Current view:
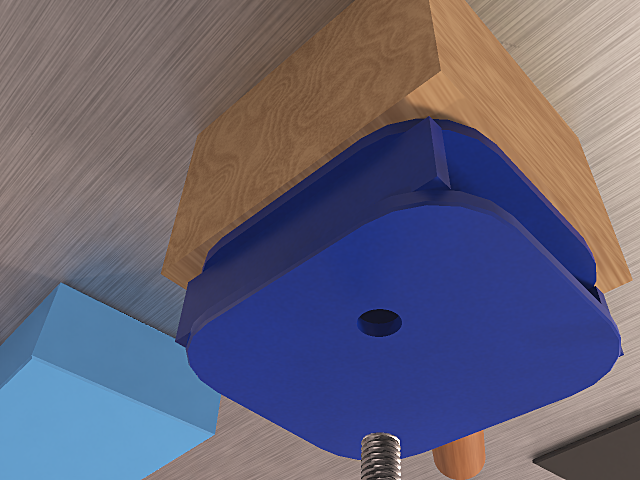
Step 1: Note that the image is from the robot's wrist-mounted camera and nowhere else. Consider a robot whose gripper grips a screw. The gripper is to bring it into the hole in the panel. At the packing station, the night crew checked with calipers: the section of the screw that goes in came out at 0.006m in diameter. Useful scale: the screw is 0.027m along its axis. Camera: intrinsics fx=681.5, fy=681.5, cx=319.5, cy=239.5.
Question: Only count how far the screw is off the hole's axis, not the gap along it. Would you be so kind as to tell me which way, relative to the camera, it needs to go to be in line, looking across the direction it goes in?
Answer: Toward the camera
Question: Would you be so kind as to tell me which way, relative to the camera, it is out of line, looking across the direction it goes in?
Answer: Away from the camera
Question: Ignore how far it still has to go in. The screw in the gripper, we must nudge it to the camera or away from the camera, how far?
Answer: To the camera, 8.8 mm.
